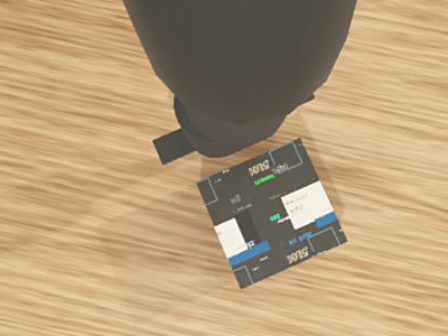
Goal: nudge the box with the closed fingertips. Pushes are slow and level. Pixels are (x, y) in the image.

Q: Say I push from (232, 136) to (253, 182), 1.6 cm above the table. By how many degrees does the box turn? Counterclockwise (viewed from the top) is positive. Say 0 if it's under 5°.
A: 0

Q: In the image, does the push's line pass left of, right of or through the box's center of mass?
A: Through it

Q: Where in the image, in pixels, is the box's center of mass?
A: (268, 211)

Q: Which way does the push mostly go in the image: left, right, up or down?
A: down
